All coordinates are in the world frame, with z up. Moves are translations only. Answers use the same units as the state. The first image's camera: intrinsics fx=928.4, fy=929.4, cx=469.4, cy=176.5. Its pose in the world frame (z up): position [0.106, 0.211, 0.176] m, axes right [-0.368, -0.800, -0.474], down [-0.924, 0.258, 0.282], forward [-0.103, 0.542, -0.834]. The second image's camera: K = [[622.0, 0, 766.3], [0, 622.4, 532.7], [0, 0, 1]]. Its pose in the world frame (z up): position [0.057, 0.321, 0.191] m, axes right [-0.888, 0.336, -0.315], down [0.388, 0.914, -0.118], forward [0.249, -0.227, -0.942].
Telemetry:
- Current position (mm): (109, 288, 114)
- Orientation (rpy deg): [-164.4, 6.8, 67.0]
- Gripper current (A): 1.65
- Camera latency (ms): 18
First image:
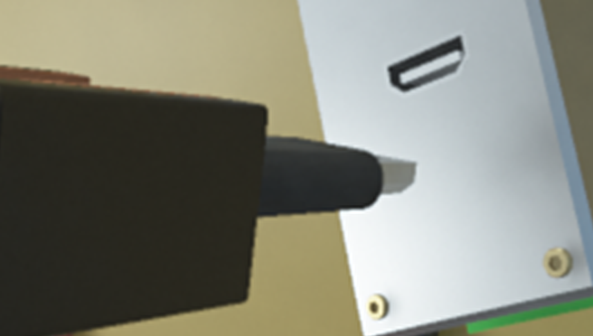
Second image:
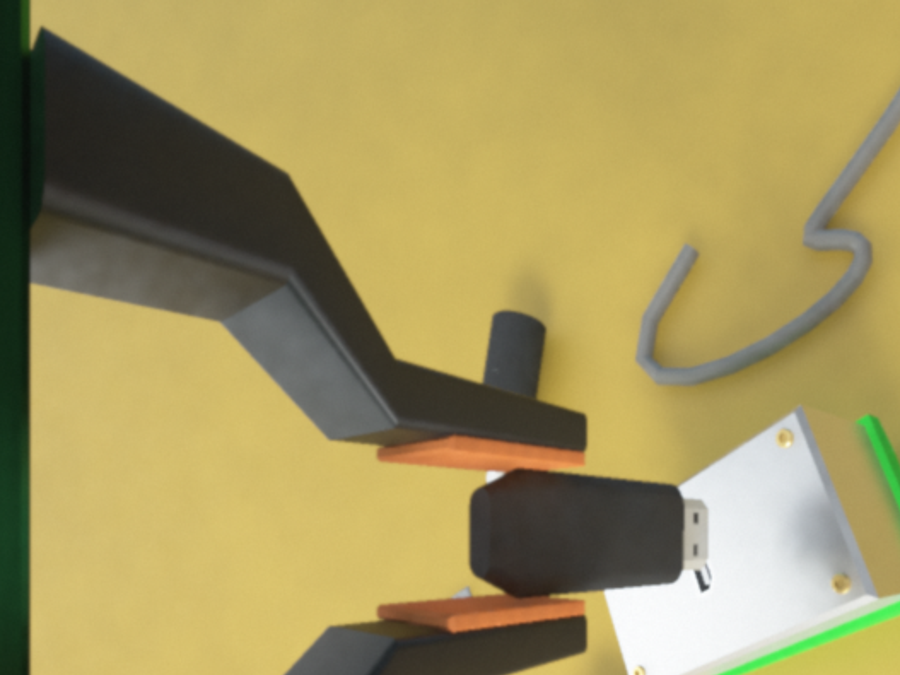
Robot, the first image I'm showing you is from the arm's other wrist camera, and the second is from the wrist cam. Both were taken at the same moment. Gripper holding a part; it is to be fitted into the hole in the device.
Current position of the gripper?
(109, 288, 114)
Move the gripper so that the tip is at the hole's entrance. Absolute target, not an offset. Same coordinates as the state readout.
(120, 288, 93)
